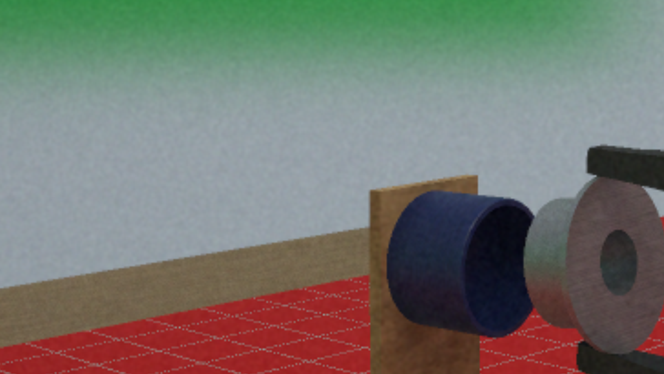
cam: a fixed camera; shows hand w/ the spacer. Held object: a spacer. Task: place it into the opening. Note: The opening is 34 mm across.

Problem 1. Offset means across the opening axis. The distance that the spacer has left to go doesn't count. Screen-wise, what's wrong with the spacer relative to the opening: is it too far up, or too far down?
It's too far up on the screen.

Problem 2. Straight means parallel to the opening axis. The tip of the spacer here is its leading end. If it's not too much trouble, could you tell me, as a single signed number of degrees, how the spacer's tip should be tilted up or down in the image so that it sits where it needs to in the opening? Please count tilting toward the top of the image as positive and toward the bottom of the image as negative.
+6°
